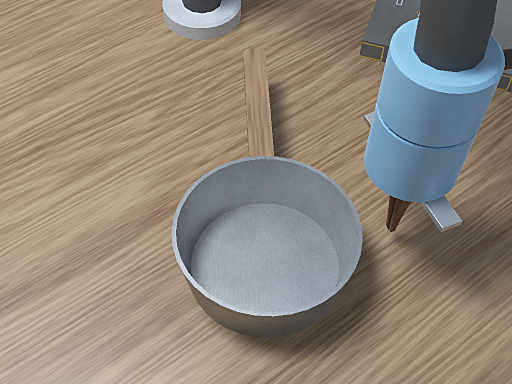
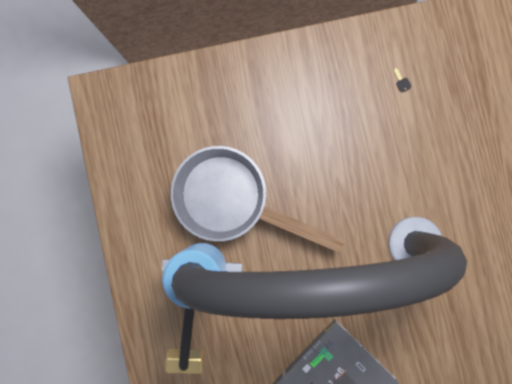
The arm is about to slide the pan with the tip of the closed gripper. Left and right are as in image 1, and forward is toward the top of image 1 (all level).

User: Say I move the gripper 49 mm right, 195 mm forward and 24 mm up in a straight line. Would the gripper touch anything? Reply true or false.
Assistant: false
